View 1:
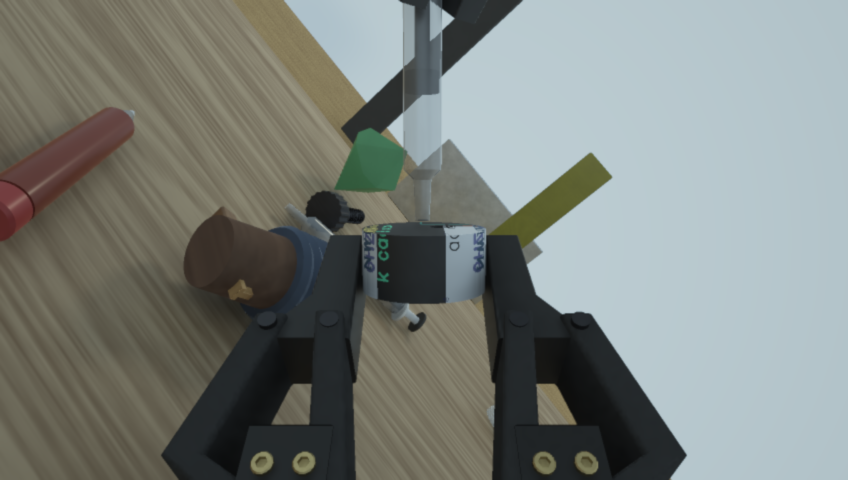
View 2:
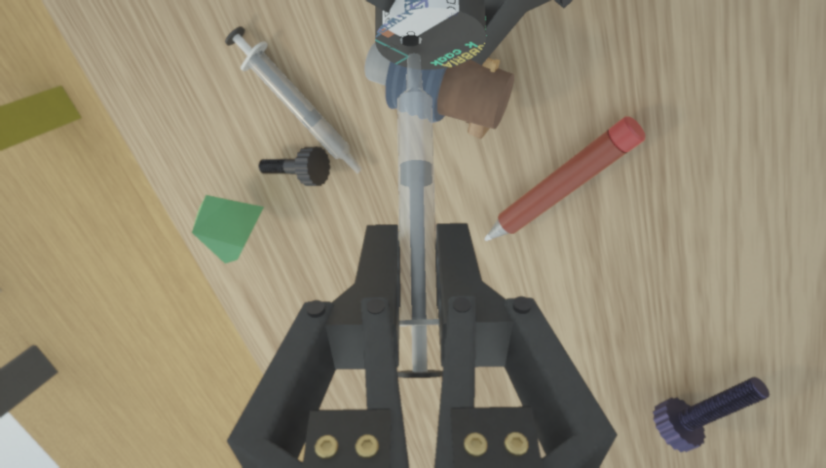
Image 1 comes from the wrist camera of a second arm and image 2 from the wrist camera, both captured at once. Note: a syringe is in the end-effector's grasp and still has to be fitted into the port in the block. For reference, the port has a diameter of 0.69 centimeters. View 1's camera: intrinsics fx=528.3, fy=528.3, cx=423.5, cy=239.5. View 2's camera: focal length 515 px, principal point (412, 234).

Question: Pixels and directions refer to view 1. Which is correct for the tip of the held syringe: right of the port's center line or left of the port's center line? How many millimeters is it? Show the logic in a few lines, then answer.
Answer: Tip at (422, 220), port at (441, 226)
Gap along the axis ≈ 1.5 mm
Pushed straight in, it lands at (422, 225)
Its miss has a component of 19.3 px left
Scale that way ≈ 3.3 px/mm
Offset = 19.3 / 3.3 = 5.8 mm
Answer: left, 5.8 mm
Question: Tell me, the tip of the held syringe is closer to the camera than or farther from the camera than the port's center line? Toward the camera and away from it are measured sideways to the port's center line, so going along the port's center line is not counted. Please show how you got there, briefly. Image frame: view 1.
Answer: View 1: tip at (422, 220), port at (441, 226)
View 2: tip at (413, 56), port at (410, 40)
Let g be the gap along the axis, d the offset away from view 1's camera, and s the offset to the right in view 1
s ≈ -5.9 mm
In view 1 it looks 2.0 mm out along the axis: 0.99 g + 0.11 d = 2.0
In view 2 it looks 0.9 mm across the axis (right is positive): -0.72 d - 0.7 s = 0.9
Solving: g = 1.5 mm, d = 4.5 mm
Answer: farther
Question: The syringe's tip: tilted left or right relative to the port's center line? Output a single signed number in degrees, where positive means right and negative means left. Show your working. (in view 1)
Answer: Tip at (422, 220)
50 mm back along its center line: (422, 50)
If it were straight, that would be at (422, 50)
The difference has a component of 0.0 px left
At about 3.41 px/mm, that's 0.0 / 3.41 = 0.0 mm
Its back end leans asin(0.0 / 50) = 0° that way
Answer: 0
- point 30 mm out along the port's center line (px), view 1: (442, 124)
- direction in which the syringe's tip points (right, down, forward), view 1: [0.00, 0.99, 0.14]
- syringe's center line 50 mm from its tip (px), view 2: (416, 201)
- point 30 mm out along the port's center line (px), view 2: (412, 128)
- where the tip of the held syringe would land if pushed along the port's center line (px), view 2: (413, 52)
